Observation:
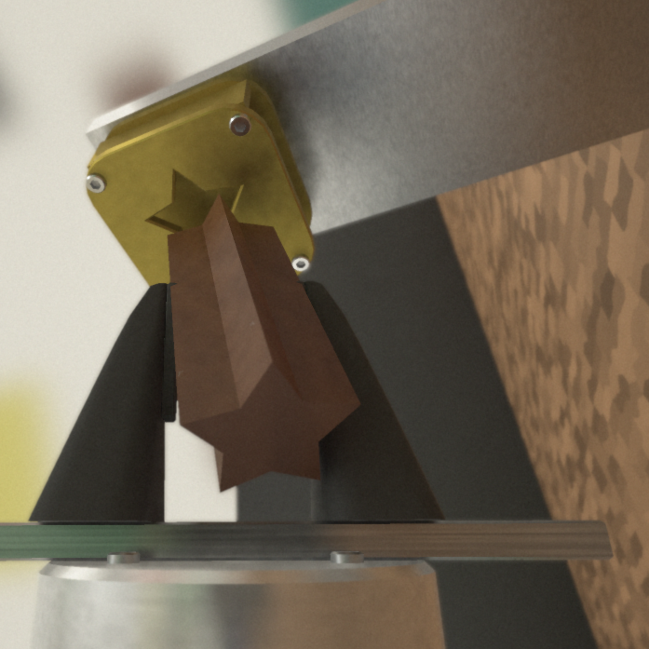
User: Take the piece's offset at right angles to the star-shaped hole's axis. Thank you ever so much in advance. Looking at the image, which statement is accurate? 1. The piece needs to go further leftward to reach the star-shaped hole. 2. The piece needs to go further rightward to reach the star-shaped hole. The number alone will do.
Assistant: 1
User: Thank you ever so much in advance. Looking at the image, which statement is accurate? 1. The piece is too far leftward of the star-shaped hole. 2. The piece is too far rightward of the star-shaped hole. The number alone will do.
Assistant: 2
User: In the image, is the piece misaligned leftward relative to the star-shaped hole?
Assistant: No
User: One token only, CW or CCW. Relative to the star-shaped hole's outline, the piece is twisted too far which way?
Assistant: CW
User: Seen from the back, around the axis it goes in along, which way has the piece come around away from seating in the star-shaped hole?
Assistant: Clockwise
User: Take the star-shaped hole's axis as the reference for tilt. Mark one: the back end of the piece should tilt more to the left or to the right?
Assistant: left
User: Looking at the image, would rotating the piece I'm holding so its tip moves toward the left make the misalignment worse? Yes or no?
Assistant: Yes
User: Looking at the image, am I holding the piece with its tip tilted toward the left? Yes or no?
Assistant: Yes
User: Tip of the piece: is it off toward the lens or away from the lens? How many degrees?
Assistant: Away from the lens, 13°
